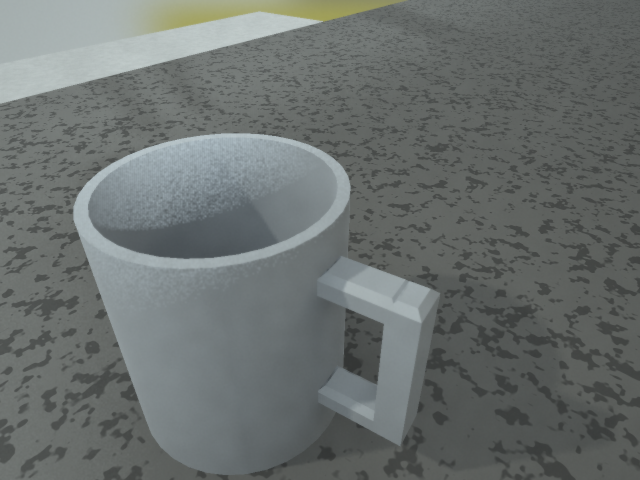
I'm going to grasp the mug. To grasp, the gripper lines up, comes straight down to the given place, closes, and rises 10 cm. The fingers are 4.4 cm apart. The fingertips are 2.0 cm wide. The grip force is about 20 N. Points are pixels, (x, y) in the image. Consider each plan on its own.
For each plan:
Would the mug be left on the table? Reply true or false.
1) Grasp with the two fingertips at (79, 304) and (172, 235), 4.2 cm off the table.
true
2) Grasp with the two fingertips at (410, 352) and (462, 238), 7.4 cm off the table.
true
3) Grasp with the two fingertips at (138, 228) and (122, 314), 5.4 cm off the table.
true
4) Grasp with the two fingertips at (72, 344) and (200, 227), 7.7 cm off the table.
false
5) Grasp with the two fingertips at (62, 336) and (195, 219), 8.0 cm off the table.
false
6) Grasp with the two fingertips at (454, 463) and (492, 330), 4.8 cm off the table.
true
